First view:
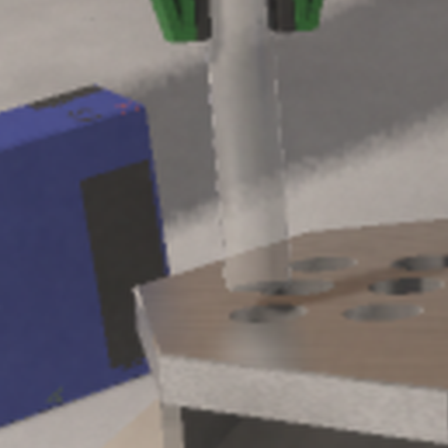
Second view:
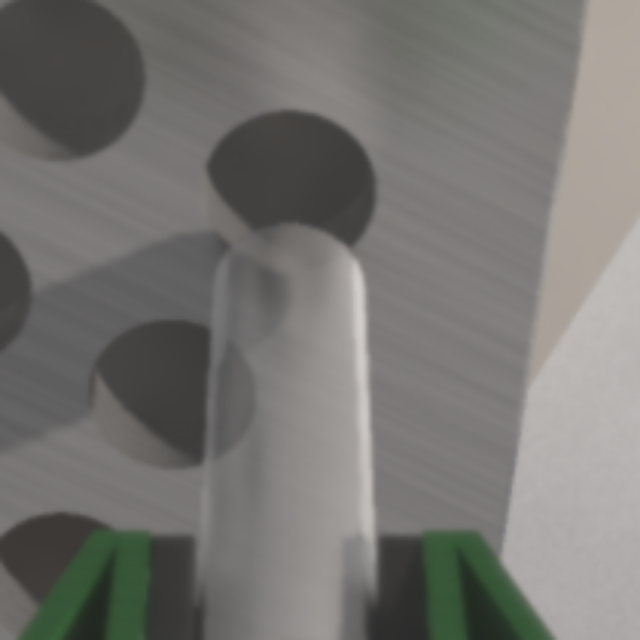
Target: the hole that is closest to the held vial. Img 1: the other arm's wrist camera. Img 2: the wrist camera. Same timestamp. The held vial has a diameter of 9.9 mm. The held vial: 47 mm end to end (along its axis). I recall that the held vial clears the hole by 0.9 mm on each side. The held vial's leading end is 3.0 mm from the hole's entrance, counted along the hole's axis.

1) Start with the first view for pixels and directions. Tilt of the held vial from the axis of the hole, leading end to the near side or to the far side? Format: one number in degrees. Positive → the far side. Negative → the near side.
-3.1
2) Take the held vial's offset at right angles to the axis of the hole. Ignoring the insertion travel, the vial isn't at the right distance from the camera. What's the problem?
It's too far from the camera.
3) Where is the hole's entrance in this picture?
(268, 313)
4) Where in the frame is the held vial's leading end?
(258, 286)
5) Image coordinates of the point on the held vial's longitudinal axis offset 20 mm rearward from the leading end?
(248, 152)
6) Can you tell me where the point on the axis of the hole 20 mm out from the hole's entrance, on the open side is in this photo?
(258, 178)
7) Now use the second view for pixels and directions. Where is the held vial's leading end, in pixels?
(288, 284)
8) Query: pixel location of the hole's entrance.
(289, 192)
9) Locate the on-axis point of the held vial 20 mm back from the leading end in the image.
(287, 442)
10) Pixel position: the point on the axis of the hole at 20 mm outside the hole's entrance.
(289, 326)
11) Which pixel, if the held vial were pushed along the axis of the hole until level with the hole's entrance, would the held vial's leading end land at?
(288, 265)
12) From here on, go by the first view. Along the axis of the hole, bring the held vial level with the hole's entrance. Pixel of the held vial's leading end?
(260, 306)
